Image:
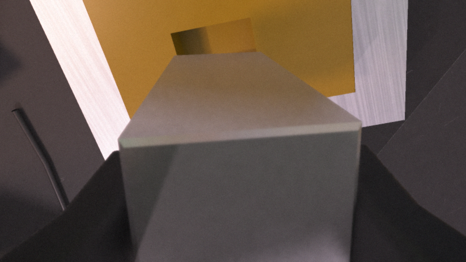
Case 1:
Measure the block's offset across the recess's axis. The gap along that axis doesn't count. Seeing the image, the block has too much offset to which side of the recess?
The right

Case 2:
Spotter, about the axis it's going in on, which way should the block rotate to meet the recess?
Counterclockwise

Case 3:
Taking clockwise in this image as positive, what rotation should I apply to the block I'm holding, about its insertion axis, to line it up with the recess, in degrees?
-10°

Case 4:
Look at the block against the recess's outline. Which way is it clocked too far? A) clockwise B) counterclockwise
A

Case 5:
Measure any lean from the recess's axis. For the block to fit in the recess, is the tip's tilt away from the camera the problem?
Yes

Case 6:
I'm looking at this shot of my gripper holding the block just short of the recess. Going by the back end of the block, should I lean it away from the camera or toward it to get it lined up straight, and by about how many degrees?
Away from the camera, 11°

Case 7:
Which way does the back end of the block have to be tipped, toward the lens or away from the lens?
Away from the lens

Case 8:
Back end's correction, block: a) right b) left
b

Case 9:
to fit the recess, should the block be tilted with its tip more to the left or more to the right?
right

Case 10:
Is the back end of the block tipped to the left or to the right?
right
